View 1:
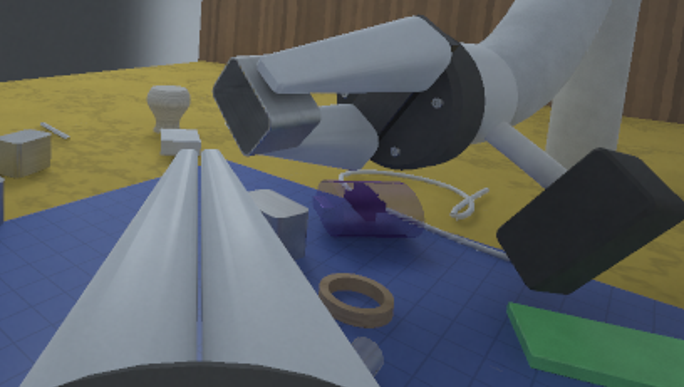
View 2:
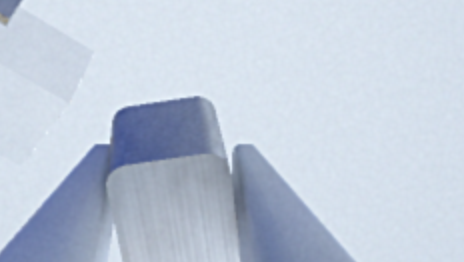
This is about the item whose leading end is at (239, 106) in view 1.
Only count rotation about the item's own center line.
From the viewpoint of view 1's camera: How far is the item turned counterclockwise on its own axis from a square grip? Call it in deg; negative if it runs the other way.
-8

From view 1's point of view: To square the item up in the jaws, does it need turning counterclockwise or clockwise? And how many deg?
8 degrees counterclockwise

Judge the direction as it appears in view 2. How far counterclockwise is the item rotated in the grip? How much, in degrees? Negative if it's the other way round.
8

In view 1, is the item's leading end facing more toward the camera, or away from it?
Toward
